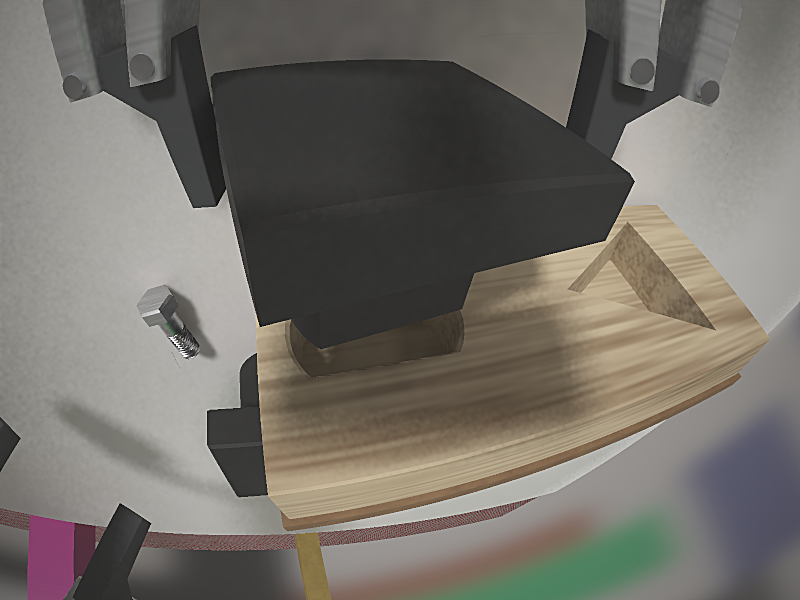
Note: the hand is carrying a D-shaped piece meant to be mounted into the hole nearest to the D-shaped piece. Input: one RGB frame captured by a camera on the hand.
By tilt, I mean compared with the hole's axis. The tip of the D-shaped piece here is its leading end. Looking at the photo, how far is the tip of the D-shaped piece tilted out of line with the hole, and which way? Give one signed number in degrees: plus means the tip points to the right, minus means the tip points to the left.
-4°
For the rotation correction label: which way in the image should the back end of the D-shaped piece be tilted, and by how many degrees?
Left, 4°
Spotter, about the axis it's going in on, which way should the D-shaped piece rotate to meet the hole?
Clockwise
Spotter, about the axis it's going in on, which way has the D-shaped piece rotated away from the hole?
Counterclockwise
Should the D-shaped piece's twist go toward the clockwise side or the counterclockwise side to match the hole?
clockwise
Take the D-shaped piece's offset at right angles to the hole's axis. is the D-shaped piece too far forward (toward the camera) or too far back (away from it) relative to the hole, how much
too far back, 2.3 mm
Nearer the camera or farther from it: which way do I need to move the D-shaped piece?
Nearer the camera.
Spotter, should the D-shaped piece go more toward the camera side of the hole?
Yes
